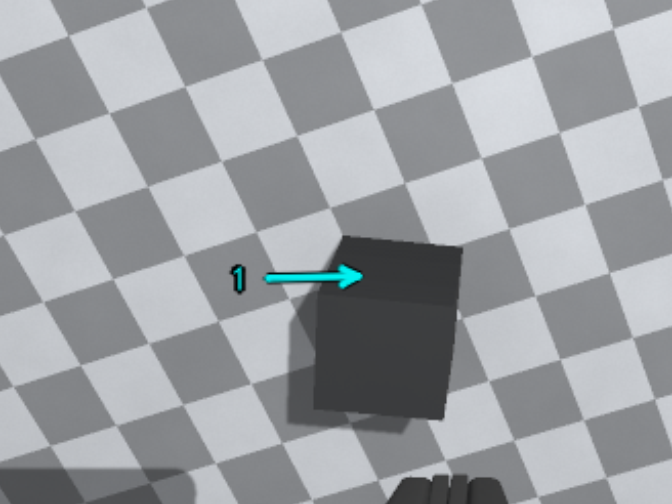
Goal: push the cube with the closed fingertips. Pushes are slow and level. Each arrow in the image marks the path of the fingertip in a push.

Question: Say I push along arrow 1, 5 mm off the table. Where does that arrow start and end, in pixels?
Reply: From [268, 278] to [358, 276]

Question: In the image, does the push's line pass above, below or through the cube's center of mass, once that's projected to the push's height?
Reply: Above it

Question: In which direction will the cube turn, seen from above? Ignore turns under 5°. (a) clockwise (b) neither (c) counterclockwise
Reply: a
